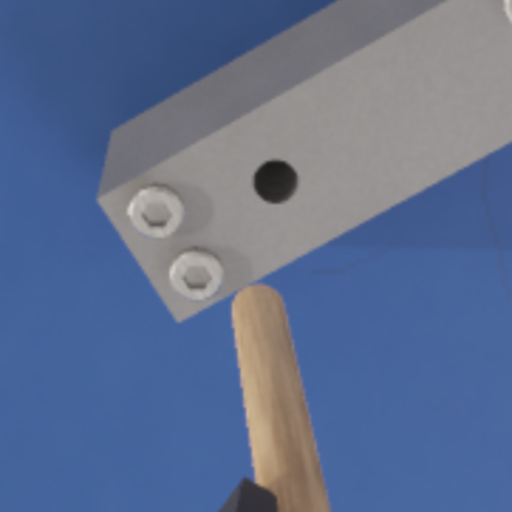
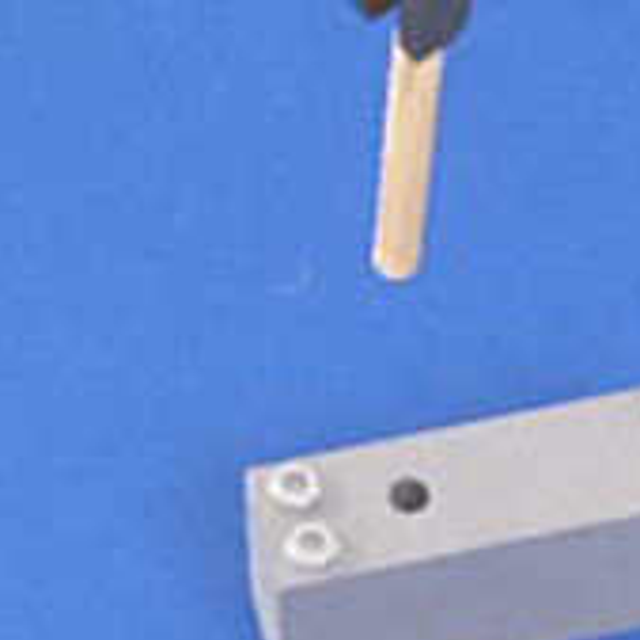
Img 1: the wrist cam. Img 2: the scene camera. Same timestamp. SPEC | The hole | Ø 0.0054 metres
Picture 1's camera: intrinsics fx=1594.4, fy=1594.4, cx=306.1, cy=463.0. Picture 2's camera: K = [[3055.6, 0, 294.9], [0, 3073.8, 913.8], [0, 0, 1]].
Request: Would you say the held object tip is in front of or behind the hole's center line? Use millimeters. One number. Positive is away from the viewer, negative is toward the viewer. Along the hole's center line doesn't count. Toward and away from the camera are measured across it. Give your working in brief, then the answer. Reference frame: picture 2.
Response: Picture 2: tip at (396, 263), hole at (409, 495)
Picture 1: tip at (257, 307), hole at (275, 181)
Let g be the gap along the axis, d the offset away from picture 2's camera, and s the offset to the right in picture 2
s ≈ -2.2 mm
In picture 2 it looks 26.1 mm out along the axis: 0.56 g + 0.83 d = 26.1
In picture 1 it looks 11.4 mm out along the axis: 0.31 g - 0.94 d - 0.16 s = 11.4
Solving: g = 43.0 mm, d = 2.4 mm
So: +2.4
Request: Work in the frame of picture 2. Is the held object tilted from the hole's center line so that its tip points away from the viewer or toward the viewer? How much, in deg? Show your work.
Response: If it were straight, the held object would be seen about 38° from end-on
It's seen about 39° from end-on
Its rear end leans 39 - 38 = 1° away from the viewer, so its tip points toward the viewer
So: 1° toward
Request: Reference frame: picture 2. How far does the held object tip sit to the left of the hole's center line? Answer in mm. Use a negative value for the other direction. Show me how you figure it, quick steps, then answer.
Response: Tip at (396, 263), hole at (409, 495)
Gap along the axis ≈ 42.7 mm
Pushed straight in, it lands at (391, 478)
Its miss has a component of 17.7 px to the left
Scale that way ≈ 7.89 px/mm
Offset = 17.7 / 7.89 = 2.2 mm
So: +2.2
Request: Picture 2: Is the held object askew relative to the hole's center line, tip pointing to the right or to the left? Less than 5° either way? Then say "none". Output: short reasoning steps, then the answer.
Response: Tip at (396, 263)
30 mm back along its center line: (415, 81)
If it were straight, that would be at (399, 82)
The difference has a component of 15.7 px to the right
At about 9.47 px/mm, that's 15.7 / 9.47 = 1.7 mm
Its rear end leans asin(1.7 / 30) = 3° that way, so its tip points to the left
So: none
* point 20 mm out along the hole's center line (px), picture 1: (280, 241)
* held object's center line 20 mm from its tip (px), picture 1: (274, 395)
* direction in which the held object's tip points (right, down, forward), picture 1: [-0.09, -0.45, 0.89]
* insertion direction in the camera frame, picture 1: [-0.04, -0.47, 0.88]
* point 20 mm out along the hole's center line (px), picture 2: (411, 401)
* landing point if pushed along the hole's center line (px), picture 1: (251, 166)
